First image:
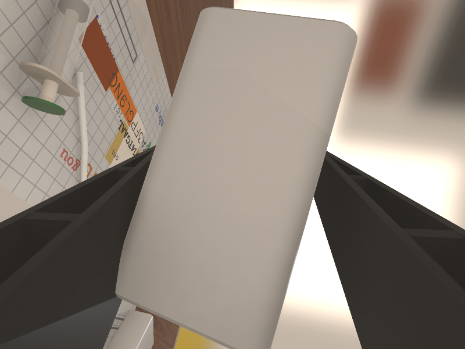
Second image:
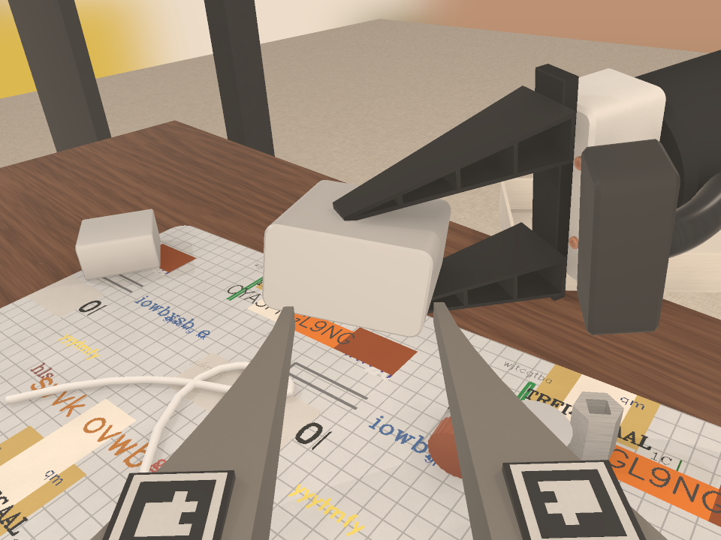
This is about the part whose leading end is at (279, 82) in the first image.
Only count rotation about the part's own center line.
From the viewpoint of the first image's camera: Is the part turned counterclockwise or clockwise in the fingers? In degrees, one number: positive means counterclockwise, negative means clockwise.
11
